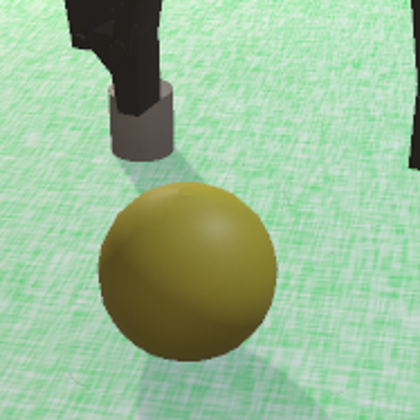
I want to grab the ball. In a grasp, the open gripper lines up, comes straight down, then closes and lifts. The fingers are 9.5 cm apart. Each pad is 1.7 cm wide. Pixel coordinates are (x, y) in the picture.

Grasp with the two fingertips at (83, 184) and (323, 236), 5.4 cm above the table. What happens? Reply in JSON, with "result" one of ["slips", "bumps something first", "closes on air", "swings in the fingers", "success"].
{"result": "slips"}
